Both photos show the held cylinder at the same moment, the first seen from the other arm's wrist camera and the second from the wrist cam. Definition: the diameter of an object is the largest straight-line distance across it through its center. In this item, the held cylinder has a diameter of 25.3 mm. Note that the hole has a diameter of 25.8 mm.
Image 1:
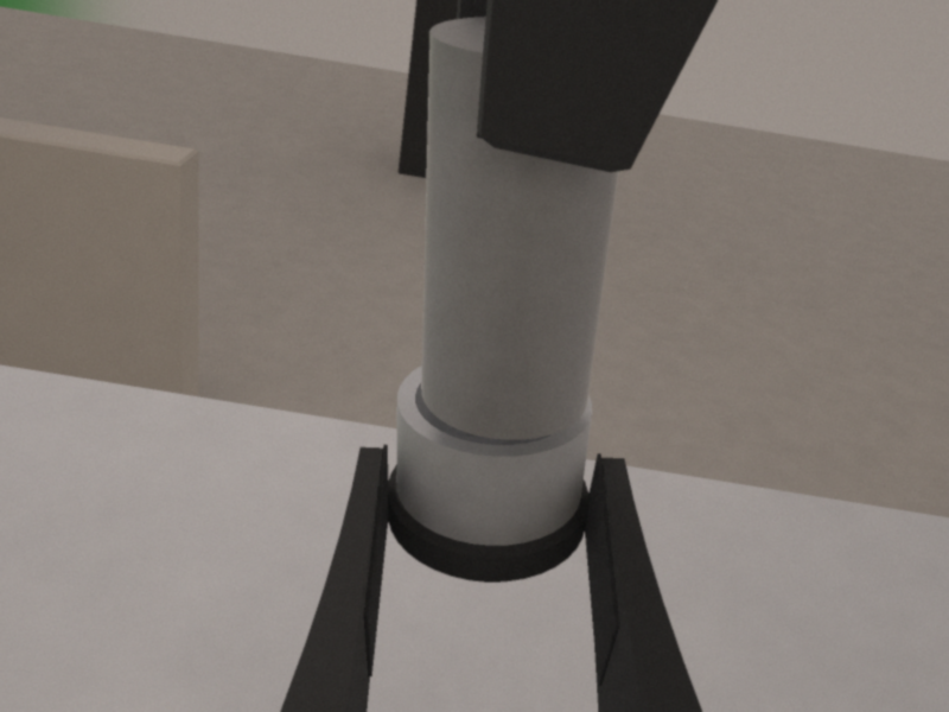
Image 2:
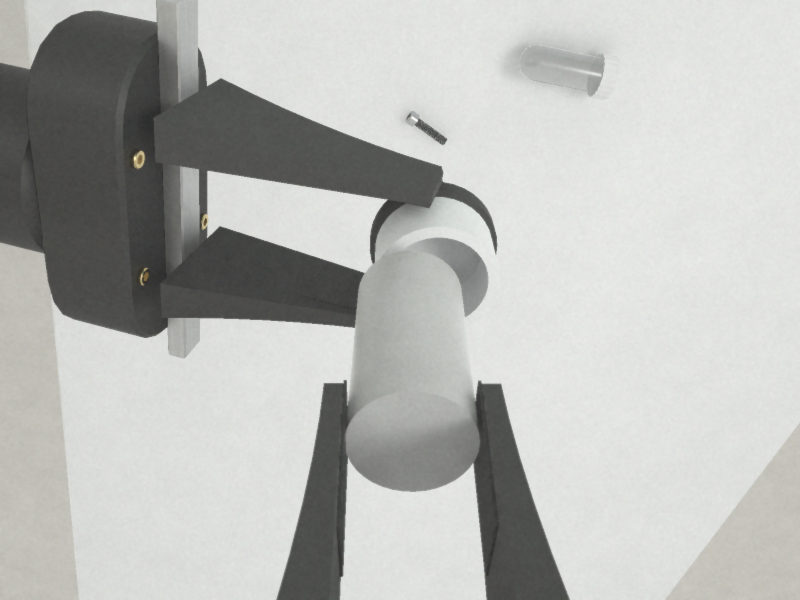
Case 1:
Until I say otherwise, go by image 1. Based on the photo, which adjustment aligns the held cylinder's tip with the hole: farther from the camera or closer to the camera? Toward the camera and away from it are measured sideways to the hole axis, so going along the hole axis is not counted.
Farther
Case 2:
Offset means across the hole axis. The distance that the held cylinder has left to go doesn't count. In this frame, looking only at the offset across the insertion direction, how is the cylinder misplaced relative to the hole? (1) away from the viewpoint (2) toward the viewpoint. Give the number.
2
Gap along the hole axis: 5.8 mm
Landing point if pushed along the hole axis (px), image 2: (409, 283)
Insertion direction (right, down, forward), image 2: [-0.01, -0.54, 0.84]
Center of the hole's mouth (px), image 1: (494, 399)
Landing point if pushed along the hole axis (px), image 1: (502, 423)
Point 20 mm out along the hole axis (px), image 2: (441, 328)
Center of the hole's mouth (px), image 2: (437, 283)
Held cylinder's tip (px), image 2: (410, 295)
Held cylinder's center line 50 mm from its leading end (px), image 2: (412, 437)
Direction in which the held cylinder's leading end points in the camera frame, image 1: [-0.05, 0.86, 0.51]
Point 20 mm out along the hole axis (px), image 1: (502, 286)
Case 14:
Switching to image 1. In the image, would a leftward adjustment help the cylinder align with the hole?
Yes
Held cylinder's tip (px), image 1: (504, 391)
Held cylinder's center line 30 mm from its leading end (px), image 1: (519, 204)
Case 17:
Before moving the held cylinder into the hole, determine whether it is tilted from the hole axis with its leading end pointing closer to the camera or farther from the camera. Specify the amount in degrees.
Farther, 1°
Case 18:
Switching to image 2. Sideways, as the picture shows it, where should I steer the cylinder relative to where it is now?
Further right
